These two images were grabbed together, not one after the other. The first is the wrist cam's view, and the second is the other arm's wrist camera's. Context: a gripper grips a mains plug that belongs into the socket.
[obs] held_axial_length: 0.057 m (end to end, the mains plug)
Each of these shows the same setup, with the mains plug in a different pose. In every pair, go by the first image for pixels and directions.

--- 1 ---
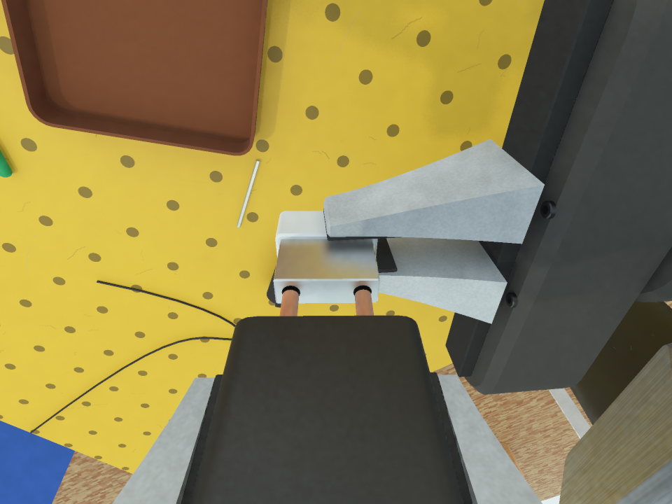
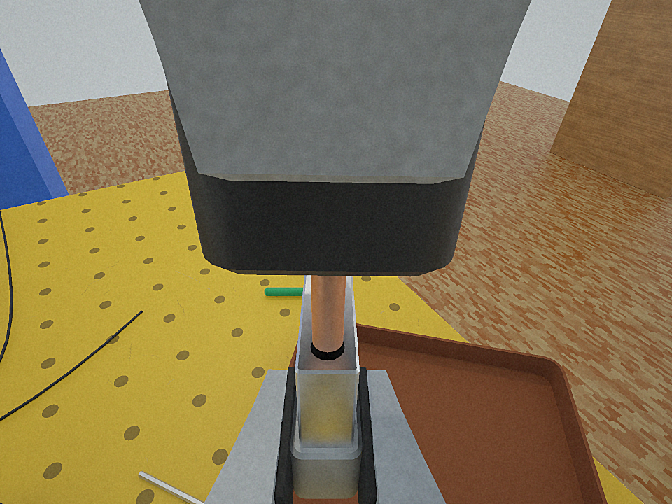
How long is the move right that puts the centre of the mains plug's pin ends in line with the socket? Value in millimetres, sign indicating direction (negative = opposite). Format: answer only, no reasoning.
0.0
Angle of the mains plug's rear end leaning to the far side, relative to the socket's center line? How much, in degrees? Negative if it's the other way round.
0
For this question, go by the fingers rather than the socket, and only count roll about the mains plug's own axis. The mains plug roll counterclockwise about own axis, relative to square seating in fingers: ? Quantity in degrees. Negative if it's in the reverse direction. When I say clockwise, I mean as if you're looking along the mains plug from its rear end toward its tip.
0
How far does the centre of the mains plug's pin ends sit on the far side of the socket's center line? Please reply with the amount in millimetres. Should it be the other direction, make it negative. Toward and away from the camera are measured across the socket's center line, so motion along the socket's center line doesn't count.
0.0
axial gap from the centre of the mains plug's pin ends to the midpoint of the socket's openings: 0.9 mm

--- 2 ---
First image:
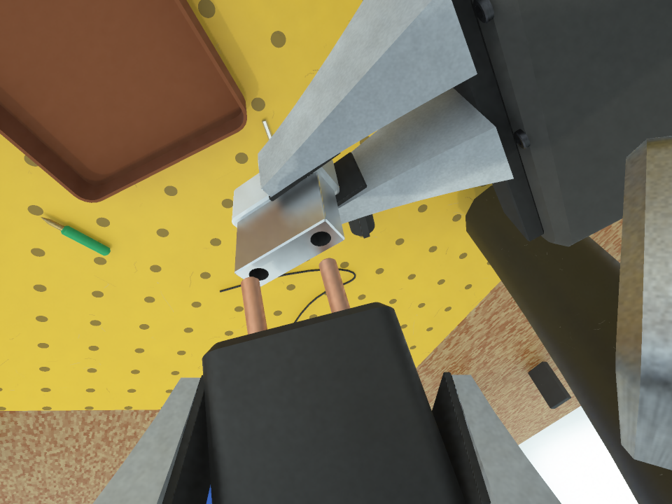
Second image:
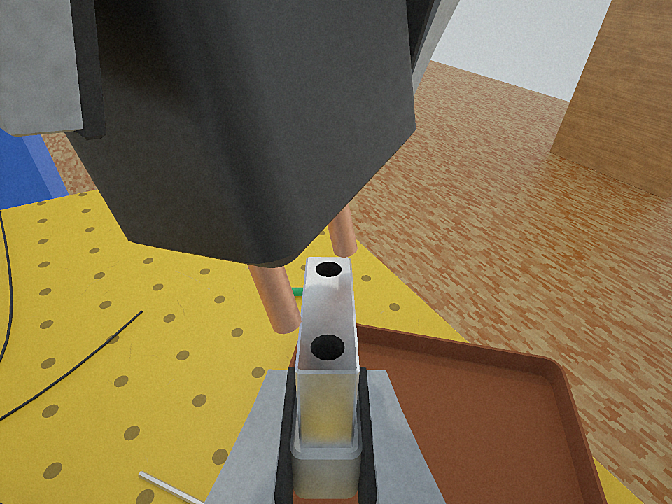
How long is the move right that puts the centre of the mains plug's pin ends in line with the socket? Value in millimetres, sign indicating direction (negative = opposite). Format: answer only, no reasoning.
+0.2
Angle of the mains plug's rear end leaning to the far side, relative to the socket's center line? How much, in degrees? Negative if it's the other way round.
+10
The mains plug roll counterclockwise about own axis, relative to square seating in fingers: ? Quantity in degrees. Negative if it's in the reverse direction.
+3
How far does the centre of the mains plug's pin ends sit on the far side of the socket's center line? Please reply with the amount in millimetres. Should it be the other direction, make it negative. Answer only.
+1.8
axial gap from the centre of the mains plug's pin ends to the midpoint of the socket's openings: 2.8 mm

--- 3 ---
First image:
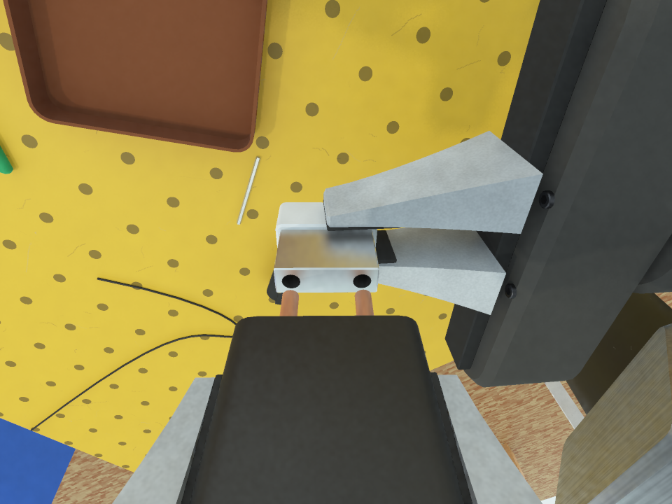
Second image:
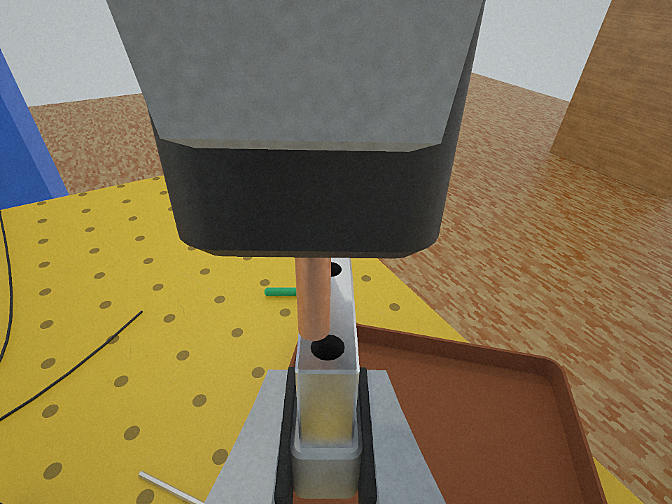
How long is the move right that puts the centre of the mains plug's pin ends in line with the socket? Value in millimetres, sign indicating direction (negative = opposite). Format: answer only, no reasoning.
0.0
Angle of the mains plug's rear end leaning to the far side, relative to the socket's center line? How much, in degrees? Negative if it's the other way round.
0
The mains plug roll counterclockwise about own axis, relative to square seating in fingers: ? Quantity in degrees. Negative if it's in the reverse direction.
0
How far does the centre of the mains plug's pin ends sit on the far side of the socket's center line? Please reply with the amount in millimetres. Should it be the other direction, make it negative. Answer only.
+1.9
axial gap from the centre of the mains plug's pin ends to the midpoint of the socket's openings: 3.1 mm

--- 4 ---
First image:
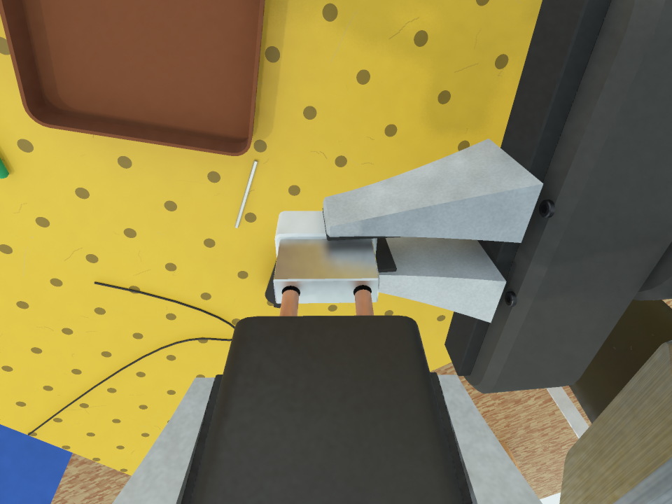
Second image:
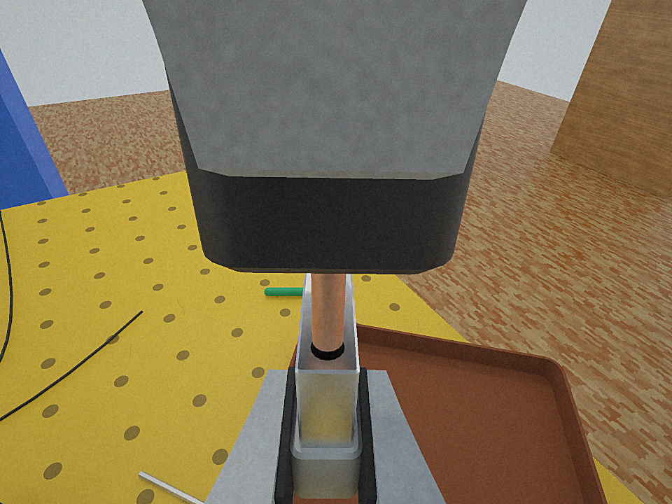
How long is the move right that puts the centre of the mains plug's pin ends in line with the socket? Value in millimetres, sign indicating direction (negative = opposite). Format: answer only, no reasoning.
0.0
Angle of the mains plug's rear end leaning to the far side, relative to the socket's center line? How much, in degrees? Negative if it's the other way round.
0
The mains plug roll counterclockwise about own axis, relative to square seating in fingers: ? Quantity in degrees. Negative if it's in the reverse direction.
0
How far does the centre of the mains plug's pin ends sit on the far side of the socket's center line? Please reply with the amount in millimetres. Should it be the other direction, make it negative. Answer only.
0.0
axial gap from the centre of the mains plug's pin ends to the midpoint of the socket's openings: 0.9 mm

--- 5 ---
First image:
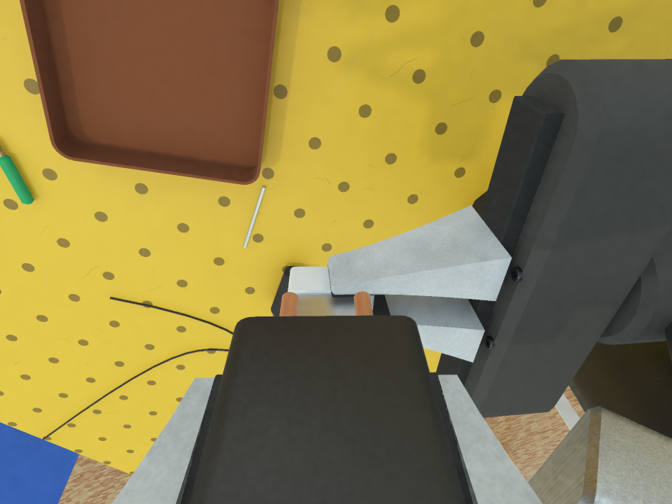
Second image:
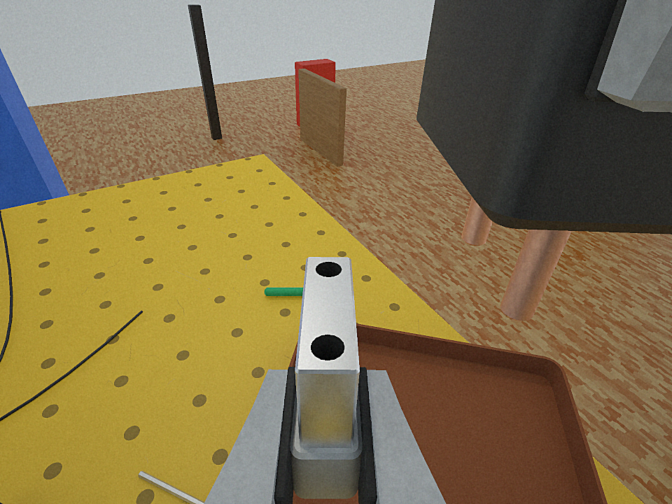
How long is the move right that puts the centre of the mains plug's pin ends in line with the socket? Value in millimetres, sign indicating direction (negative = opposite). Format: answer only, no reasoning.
+1.4
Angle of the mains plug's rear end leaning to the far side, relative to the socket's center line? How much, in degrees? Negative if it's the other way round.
-1
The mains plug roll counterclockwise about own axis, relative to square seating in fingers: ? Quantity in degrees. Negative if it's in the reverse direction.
0
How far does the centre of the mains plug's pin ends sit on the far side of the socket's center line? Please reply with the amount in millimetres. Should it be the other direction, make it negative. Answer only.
-26.3
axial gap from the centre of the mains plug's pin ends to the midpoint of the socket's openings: 5.5 mm

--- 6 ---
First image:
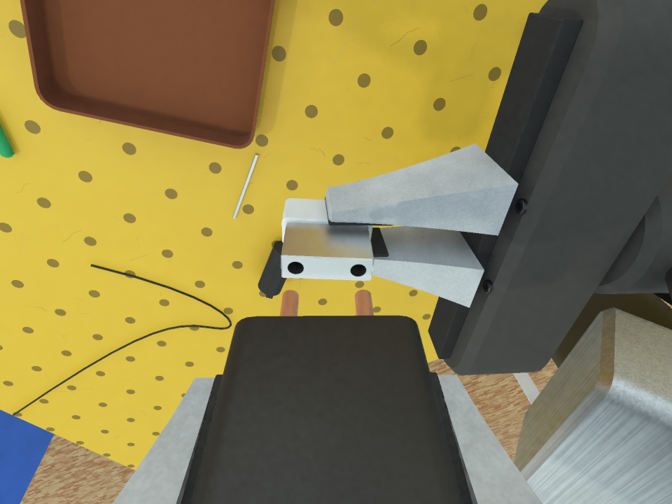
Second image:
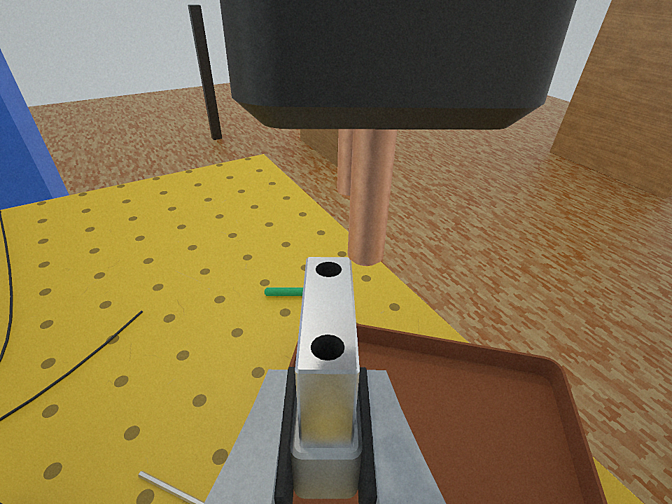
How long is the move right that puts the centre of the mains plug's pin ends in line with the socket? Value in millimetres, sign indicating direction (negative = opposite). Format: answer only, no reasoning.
+0.1
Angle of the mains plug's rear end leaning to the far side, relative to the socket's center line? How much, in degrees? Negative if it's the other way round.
0
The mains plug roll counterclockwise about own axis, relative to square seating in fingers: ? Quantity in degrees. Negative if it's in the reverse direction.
0
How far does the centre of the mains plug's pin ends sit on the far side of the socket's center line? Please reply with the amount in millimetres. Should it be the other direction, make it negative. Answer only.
-3.9
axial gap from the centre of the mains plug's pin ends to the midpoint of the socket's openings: 15.3 mm
